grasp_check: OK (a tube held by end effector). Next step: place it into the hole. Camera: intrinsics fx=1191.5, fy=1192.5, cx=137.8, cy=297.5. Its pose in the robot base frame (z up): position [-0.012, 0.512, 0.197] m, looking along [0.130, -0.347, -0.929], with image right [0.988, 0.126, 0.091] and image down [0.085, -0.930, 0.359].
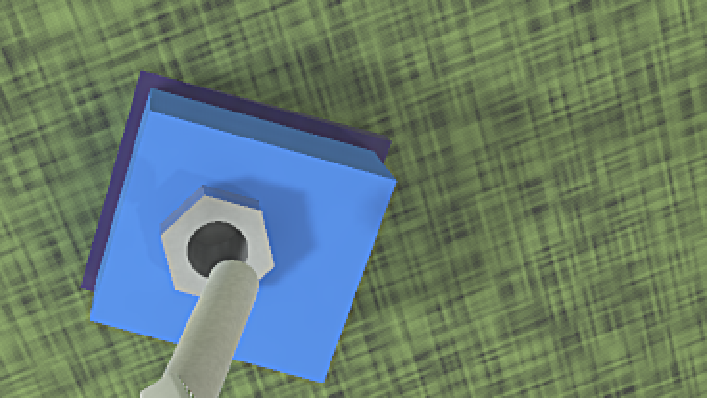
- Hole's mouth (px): [217, 250]
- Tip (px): [234, 282]
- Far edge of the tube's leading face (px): [238, 305]
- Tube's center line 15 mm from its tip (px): [211, 336]
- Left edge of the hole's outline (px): [187, 256]
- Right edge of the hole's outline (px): [247, 245]
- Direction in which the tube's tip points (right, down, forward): [0.26, -0.47, 0.84]
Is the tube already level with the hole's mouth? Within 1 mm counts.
No
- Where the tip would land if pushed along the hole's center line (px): [227, 248]
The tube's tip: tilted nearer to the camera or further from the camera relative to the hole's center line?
Nearer
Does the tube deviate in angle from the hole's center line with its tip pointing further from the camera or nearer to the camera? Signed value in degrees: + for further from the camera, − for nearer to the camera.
-7
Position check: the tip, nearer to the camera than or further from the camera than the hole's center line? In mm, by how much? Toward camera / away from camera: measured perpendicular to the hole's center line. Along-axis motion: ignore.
0.1 mm nearer
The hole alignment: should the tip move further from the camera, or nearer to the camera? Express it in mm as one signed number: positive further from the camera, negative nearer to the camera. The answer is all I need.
+0.1
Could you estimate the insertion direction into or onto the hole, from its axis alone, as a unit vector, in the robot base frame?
[0.11, -0.02, -0.99]
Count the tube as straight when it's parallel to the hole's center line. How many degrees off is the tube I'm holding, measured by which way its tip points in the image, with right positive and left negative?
16°
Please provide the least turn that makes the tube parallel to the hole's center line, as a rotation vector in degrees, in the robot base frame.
[-11, 13, -1]
